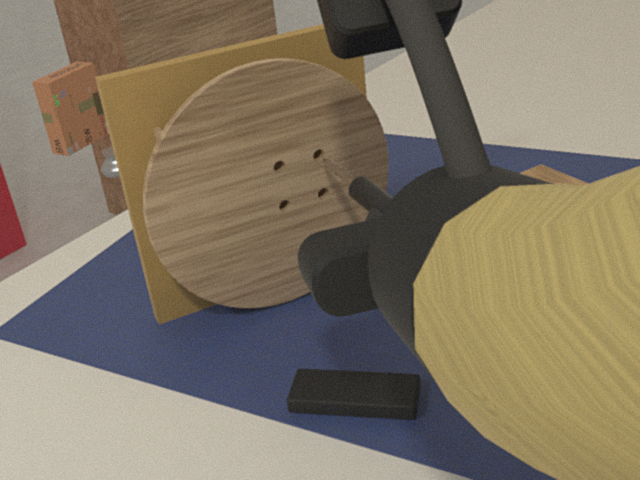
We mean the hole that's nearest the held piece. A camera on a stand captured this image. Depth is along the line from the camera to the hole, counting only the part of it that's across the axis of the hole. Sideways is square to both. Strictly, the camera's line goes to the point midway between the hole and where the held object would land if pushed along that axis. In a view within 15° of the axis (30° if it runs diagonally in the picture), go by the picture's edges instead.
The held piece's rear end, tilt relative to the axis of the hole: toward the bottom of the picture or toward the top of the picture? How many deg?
1° down
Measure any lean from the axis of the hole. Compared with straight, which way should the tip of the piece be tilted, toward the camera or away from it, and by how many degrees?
Away from the camera, 4°
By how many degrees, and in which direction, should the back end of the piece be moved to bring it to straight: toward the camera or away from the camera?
4°, toward the camera
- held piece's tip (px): [323, 159]
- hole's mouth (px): [319, 155]
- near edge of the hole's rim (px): [314, 152]
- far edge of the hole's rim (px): [323, 158]
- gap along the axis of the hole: 6 mm
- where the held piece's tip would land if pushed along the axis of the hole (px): [318, 155]
